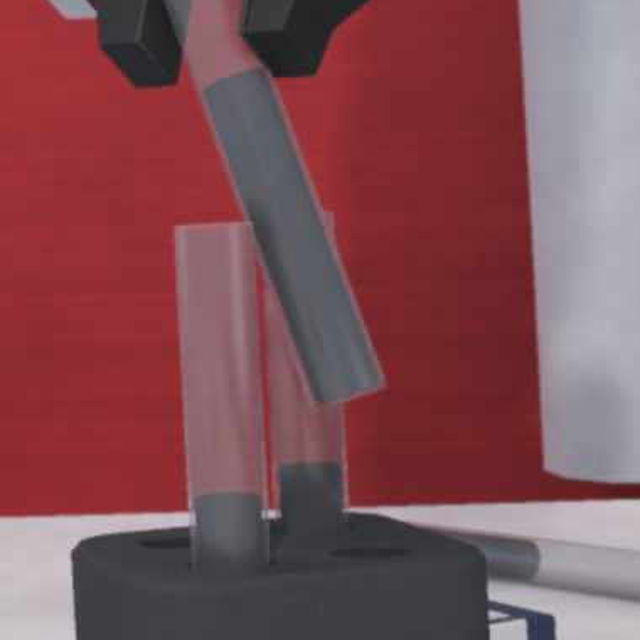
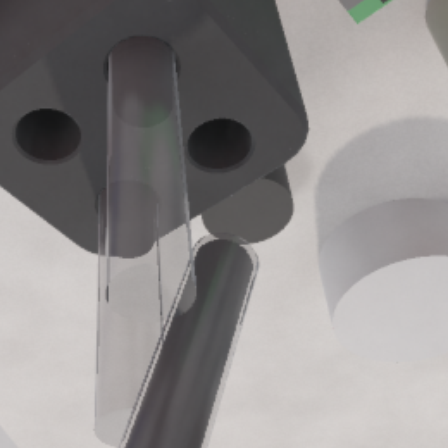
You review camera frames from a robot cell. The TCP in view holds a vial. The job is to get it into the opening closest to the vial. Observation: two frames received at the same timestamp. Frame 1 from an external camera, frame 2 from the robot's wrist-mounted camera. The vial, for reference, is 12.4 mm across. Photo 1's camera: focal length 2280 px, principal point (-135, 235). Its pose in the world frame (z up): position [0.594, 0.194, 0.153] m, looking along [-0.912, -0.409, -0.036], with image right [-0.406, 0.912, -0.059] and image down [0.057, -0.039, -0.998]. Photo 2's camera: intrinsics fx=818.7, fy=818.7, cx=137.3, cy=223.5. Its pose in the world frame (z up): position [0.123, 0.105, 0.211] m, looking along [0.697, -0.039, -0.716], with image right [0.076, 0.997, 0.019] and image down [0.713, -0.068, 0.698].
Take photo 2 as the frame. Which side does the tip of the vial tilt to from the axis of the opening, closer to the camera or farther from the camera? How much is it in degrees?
5° farther

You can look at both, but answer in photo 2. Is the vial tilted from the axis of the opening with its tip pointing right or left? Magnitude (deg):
18° right

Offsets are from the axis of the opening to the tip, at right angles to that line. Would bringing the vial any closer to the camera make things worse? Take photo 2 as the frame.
No

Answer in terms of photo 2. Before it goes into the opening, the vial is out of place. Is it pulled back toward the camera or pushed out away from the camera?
Pushed out
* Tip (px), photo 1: (350, 399)
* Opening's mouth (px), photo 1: (371, 550)
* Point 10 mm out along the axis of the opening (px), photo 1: (368, 488)
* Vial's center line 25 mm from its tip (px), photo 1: (296, 253)
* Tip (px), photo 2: (226, 255)
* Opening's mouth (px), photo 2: (219, 146)
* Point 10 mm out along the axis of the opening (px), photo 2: (224, 179)
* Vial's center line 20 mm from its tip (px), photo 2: (199, 337)
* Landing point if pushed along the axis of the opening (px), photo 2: (214, 166)
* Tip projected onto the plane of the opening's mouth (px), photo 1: (358, 555)
